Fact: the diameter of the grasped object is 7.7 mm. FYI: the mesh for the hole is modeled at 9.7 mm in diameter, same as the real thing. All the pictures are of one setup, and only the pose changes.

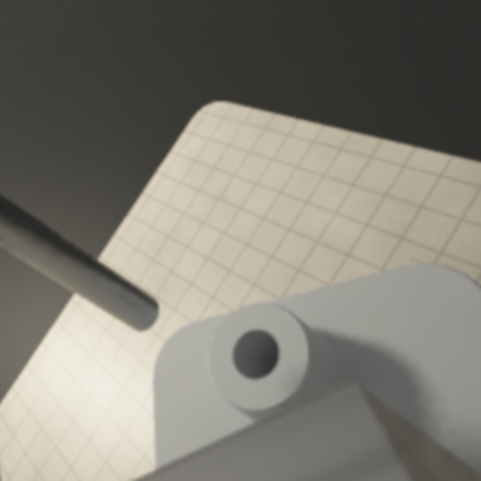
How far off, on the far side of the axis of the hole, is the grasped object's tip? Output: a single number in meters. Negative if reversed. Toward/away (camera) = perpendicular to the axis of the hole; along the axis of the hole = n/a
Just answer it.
0.0126
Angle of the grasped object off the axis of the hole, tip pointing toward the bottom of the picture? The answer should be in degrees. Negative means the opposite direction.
-1.4
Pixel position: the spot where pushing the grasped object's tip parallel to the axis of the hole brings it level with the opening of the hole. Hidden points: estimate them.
(193,347)
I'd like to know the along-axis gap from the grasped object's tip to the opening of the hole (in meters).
0.0166

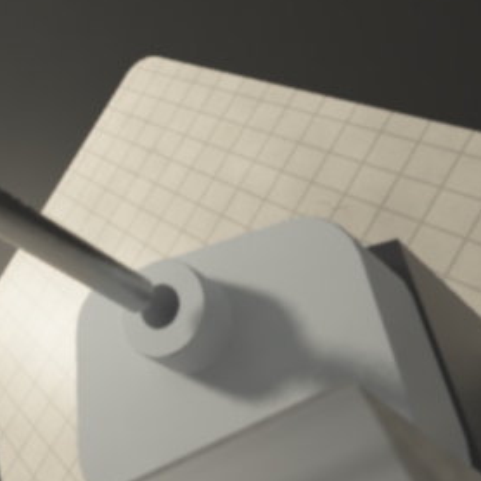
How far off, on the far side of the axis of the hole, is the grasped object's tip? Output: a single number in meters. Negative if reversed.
-0.0002
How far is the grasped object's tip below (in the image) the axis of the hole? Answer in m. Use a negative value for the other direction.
0.0002
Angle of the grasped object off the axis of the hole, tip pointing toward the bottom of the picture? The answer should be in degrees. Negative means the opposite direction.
0.0
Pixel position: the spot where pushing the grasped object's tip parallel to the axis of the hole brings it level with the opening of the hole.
(159,307)
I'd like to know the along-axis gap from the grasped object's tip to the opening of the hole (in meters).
0.0076

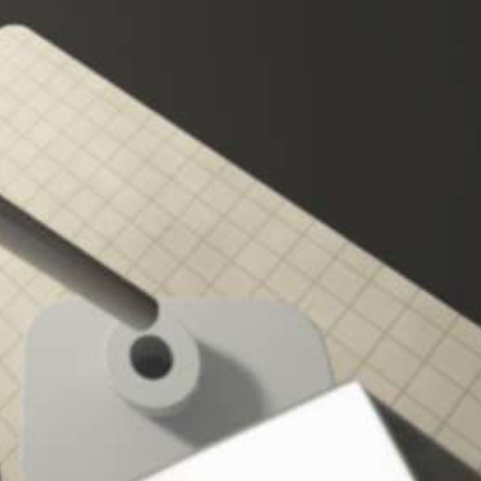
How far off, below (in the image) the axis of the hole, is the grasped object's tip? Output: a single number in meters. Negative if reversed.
-0.0035
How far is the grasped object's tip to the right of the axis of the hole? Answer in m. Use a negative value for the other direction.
0.0000
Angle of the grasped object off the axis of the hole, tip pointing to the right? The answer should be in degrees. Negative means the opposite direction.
32.0
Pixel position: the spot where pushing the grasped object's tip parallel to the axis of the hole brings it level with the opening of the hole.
(148,340)
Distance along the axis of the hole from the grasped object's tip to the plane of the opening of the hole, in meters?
Unclear from nearly end-on: about 0.0150 to 0.0330 m. A side view would help.

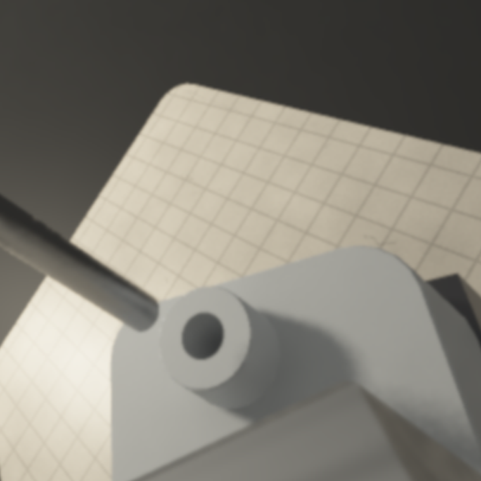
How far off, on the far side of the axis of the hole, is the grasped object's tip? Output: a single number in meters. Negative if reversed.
0.0047
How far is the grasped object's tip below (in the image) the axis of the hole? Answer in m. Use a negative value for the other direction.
0.0026
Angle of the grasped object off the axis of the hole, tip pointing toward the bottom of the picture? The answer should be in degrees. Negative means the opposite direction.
0.0
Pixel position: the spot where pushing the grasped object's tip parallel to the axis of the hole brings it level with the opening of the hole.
(179,336)
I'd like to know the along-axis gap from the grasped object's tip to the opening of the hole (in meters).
0.0120

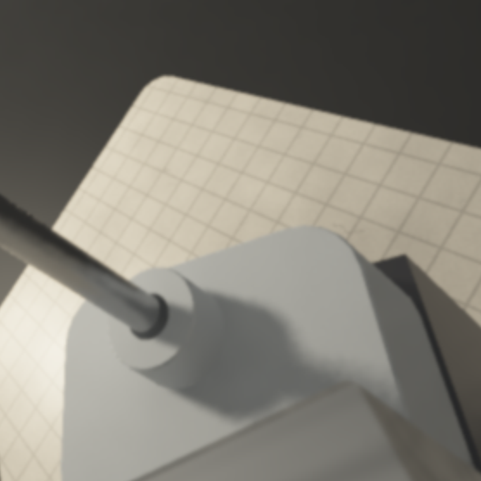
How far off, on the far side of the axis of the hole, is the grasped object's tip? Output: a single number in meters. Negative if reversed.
0.0000
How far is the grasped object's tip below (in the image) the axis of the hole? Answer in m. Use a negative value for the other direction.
0.0000
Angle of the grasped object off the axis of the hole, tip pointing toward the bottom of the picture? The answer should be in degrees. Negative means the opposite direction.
0.0
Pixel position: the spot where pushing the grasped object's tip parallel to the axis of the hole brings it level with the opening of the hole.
(148,316)
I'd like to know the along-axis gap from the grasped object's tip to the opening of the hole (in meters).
0.0017

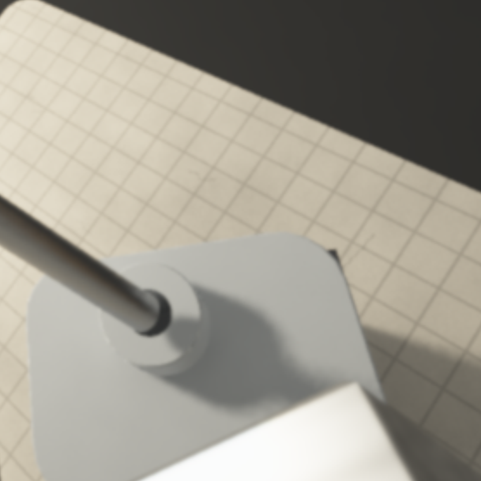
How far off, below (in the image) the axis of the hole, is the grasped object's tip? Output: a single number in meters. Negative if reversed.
0.0013
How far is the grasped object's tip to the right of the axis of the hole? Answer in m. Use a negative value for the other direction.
0.0001
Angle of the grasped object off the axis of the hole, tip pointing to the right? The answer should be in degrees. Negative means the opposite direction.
21.4
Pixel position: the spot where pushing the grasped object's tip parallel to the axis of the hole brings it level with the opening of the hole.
(150,319)
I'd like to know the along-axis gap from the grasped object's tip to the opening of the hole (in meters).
0.0057

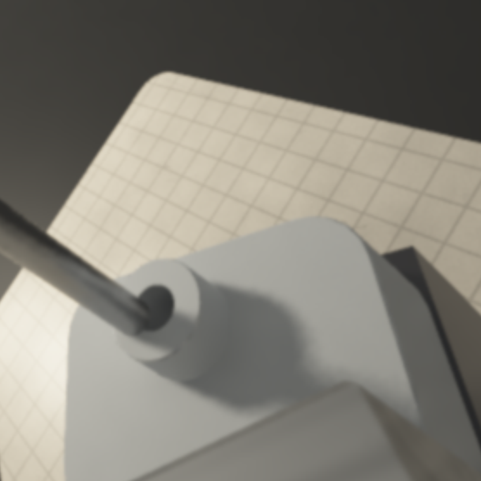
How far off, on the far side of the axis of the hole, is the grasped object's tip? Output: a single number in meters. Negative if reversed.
0.0028
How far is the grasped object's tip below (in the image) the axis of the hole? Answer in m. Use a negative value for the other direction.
0.0038
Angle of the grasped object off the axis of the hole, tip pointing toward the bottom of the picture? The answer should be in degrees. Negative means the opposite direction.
1.2
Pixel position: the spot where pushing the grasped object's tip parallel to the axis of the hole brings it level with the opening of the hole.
(134,318)
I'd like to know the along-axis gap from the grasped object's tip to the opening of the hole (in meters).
0.0003
